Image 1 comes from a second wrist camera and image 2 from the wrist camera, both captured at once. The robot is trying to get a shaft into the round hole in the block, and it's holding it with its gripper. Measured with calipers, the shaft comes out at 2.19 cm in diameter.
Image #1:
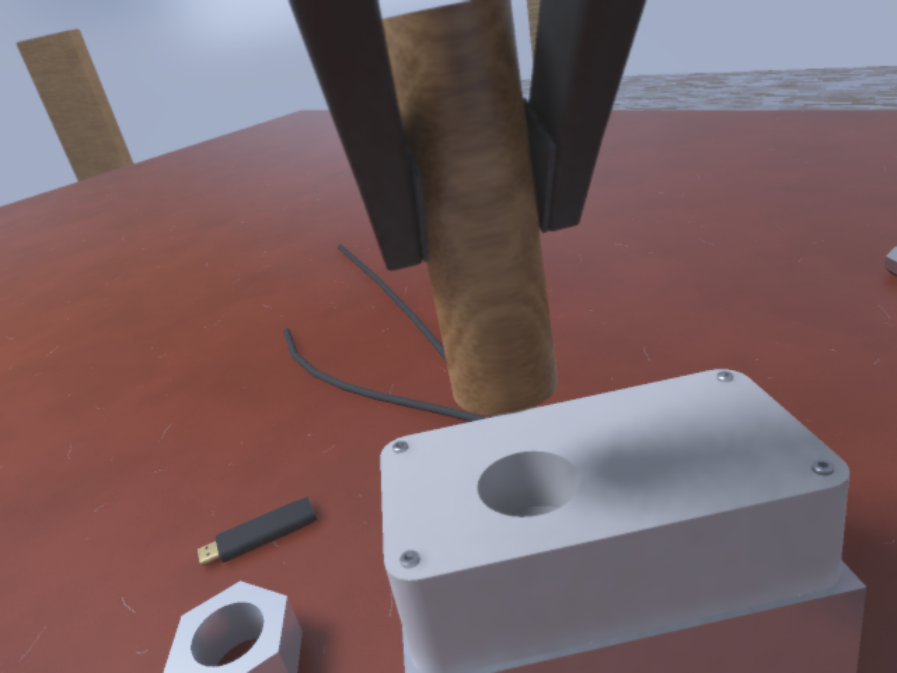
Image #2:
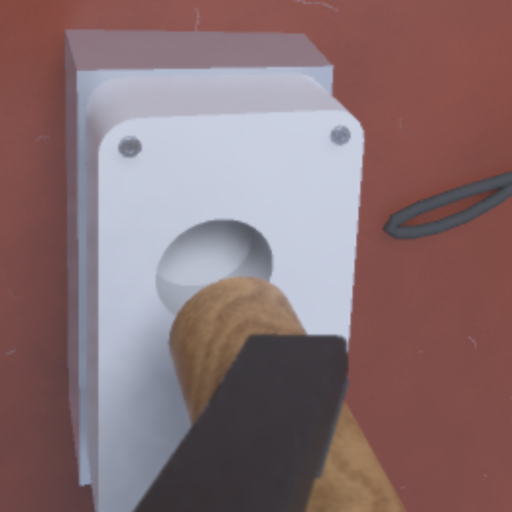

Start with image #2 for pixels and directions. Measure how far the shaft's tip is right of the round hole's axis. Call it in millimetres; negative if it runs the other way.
-1.5
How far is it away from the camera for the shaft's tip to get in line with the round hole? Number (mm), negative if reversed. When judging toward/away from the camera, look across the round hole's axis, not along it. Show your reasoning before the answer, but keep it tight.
Image #2: tip at [232, 332], round hole at [216, 272]
Image #1: tip at [505, 386], round hole at [527, 481]
Let g be the gap along the axis, d the offset away from image #2's camera, and s the offset to the right in image #2
s ≈ -1.5 mm
In image #2 it looks 11.1 mm out along the axis: 0.49 g + 0.87 d + 0.01 s = 11.1
In image #1 it looks 19.9 mm out along the axis: 0.79 g + 0.3 d + 0.54 s = 19.9
Solving: g = 27.2 mm, d = -2.5 mm
Answer: 2.5
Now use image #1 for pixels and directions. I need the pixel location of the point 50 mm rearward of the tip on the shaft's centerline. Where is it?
[465, 144]
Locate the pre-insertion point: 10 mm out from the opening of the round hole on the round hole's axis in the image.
[522, 446]
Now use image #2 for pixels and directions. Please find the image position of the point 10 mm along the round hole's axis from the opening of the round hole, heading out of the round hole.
[226, 294]
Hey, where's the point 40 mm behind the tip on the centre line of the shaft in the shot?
[292, 472]
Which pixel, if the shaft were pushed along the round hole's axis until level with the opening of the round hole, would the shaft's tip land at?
[204, 265]
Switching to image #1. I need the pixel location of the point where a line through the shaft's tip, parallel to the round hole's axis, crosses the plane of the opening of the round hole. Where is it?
[522, 490]
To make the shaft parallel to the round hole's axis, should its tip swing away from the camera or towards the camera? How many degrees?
0 degrees
